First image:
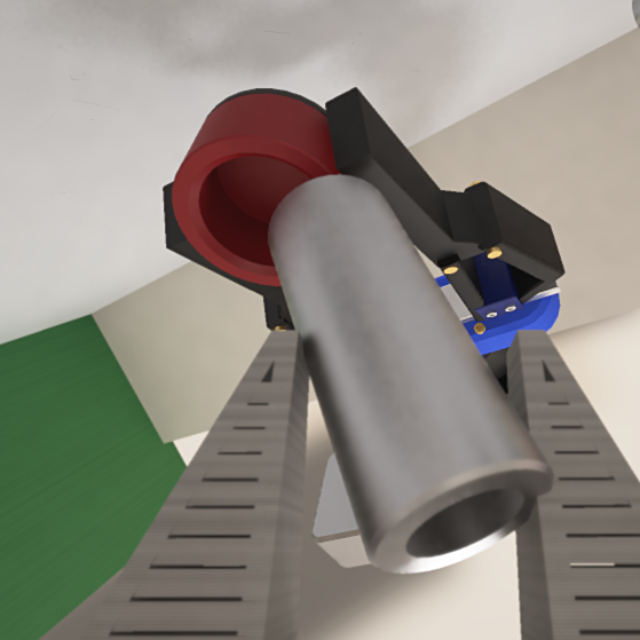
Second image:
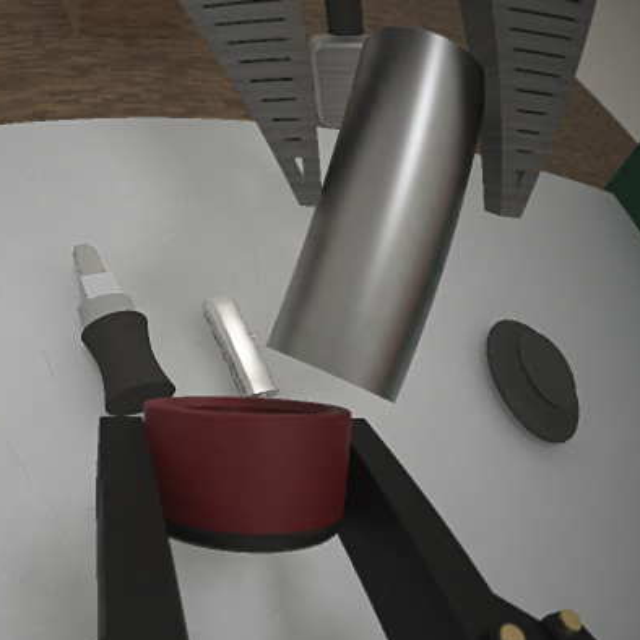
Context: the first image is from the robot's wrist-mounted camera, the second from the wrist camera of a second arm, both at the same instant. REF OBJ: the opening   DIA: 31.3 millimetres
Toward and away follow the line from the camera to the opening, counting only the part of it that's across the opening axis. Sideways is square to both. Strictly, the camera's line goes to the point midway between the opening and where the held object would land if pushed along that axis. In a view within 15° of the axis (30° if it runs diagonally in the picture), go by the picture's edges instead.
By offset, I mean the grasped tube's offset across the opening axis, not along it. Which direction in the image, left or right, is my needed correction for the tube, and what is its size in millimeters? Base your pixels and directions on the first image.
Left, 15.2 mm

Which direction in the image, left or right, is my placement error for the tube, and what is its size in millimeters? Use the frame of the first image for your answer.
Right, 15.2 mm

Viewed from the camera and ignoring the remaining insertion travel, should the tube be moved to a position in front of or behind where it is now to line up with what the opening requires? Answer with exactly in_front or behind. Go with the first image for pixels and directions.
behind

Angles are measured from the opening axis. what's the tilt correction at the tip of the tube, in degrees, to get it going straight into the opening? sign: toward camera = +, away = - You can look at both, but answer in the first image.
+8°

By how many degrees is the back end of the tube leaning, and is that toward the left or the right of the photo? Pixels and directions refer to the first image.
19°, toward the right.

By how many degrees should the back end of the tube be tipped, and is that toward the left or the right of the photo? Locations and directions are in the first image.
19°, toward the left.

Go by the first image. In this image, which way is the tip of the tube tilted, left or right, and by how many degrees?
Left, 19 degrees
